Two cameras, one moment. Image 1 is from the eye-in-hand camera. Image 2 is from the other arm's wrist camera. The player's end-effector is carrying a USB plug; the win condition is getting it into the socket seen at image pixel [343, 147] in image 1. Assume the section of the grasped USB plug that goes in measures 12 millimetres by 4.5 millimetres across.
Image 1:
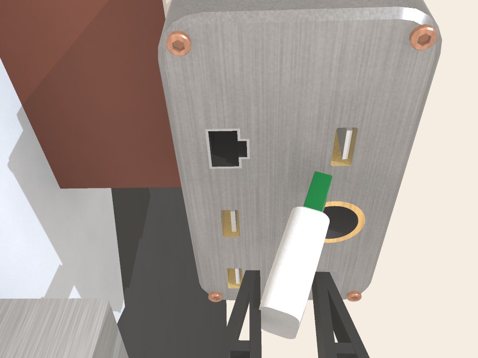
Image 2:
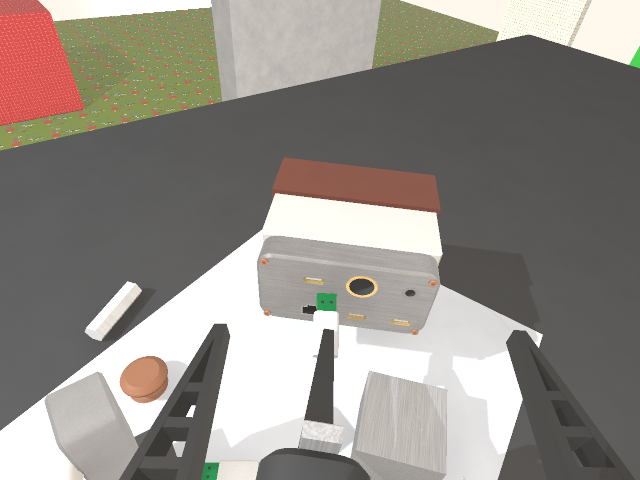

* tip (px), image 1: (320, 187)
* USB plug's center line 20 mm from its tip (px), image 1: (300, 252)
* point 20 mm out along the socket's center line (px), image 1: (356, 208)
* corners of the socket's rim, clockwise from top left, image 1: (336, 127), (358, 127), (351, 165), (330, 166)
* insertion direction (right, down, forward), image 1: [0.02, -0.72, 0.70]
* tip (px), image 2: (326, 294)
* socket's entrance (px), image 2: (313, 280)
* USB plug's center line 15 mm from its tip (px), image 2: (326, 318)
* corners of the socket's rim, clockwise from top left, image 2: (303, 276), (324, 279), (323, 285), (303, 282)
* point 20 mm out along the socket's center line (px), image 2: (308, 306)
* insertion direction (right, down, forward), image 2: [0.11, -0.67, 0.73]
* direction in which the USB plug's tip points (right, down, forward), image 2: [0.02, -0.88, 0.47]
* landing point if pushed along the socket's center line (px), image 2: (327, 288)
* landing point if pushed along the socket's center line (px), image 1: (318, 173)
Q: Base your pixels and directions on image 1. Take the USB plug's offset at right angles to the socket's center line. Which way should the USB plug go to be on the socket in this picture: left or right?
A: right
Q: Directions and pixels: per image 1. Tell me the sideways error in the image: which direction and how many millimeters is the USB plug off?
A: Left, 7 mm
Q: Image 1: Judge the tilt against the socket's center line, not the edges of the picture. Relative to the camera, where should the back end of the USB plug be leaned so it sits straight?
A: Toward the camera
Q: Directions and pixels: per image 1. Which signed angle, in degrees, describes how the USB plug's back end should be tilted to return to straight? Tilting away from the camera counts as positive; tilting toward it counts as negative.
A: -2.0°
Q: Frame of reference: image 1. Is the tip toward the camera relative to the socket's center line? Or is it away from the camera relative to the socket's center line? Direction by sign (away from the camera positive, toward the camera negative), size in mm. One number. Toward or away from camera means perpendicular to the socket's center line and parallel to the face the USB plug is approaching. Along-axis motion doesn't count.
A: 8
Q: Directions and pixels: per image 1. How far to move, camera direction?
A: 8 mm toward the camera.
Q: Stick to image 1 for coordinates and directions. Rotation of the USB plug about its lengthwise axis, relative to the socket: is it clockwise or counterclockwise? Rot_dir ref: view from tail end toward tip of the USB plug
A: clockwise
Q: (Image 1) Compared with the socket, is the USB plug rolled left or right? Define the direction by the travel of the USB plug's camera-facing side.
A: right
